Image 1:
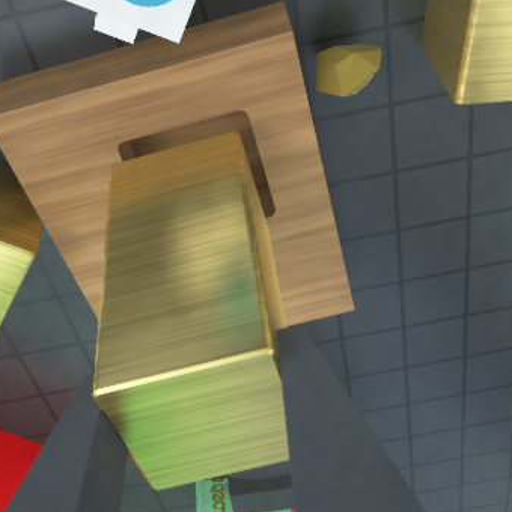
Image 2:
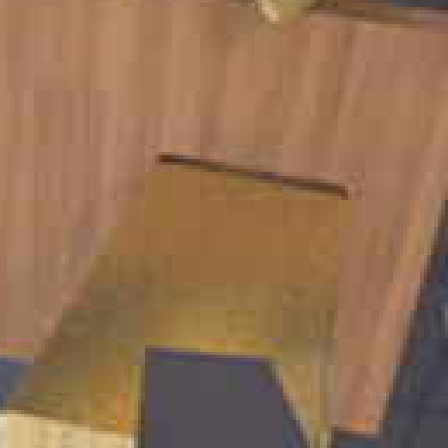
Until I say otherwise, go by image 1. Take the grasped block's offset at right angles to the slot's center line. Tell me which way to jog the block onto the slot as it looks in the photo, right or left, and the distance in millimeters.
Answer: Right, 2 millimeters
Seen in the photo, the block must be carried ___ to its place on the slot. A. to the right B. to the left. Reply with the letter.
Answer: A
